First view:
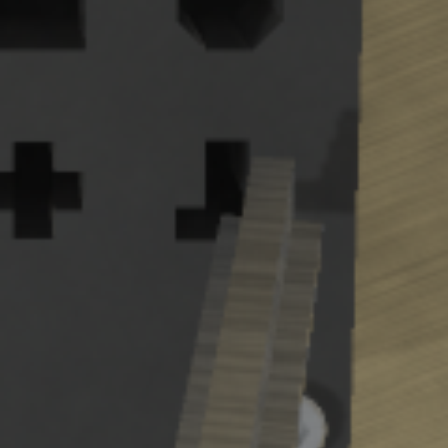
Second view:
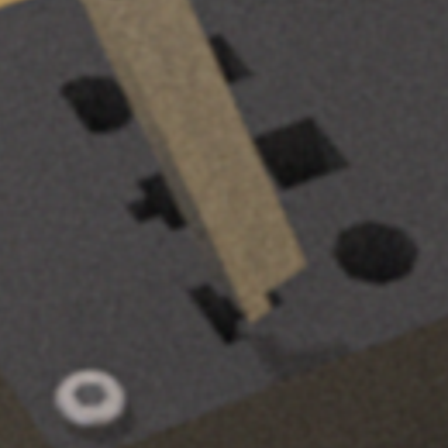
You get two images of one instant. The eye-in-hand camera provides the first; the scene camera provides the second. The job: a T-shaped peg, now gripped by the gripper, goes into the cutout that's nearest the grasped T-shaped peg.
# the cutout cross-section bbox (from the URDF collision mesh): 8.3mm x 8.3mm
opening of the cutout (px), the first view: [227, 190]
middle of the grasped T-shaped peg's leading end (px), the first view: [272, 199]
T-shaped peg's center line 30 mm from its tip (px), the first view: [233, 435]
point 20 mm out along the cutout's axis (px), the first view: [255, 254]
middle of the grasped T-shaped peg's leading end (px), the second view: [266, 280]
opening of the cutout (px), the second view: [241, 304]
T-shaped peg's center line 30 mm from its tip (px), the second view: [168, 67]
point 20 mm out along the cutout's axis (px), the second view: [254, 162]
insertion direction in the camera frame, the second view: [-0.07, 0.79, 0.61]
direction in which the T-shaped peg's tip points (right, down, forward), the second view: [0.30, 0.76, 0.58]
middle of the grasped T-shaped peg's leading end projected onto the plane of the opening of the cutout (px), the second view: [262, 322]
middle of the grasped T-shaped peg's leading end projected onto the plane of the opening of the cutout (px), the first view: [263, 181]
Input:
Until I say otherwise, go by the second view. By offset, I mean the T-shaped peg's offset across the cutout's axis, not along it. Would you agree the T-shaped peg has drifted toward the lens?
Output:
Yes
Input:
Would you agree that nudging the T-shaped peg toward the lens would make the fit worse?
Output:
Yes
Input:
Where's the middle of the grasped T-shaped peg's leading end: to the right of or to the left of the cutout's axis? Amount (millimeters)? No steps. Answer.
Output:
right, 2.2 mm
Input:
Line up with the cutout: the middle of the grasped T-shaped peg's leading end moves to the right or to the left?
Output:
left
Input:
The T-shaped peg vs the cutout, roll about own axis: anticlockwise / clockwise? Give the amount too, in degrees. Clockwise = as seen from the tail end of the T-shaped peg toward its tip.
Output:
0°
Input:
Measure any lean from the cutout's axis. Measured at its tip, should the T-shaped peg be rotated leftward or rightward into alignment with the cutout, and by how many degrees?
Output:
Leftward, 22°
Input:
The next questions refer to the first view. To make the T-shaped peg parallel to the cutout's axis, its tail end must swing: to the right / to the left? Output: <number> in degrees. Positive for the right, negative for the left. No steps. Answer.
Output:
11
